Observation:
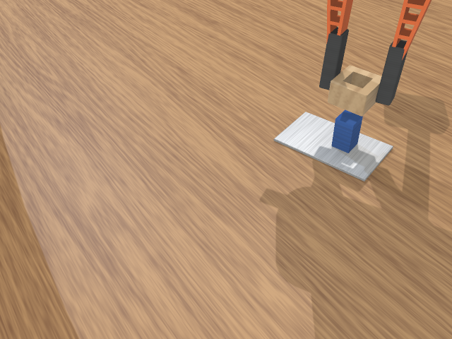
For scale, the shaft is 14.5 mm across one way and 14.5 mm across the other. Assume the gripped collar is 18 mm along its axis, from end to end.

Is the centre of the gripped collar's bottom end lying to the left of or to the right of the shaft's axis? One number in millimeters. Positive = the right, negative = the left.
1.0

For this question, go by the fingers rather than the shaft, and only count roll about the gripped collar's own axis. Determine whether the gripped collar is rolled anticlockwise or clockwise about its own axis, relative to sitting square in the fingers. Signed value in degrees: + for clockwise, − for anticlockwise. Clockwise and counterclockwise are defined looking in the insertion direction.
10

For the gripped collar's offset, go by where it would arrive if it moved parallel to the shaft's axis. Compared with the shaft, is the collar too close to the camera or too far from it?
Too far

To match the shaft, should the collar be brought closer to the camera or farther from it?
Closer

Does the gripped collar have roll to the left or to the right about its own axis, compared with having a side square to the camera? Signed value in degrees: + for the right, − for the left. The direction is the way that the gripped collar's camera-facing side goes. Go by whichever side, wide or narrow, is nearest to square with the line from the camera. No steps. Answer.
-22

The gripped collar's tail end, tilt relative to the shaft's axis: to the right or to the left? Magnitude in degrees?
1° right
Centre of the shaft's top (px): x=349, y=117
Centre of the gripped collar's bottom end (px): x=353, y=100
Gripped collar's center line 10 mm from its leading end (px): x=356, y=88
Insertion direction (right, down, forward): [0.05, 0.75, 0.66]
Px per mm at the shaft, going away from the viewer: 0.8
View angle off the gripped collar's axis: 56°
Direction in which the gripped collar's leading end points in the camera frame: [0.04, 0.72, 0.69]
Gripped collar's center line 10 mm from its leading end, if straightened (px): x=355, y=88
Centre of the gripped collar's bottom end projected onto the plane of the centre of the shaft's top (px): x=351, y=113
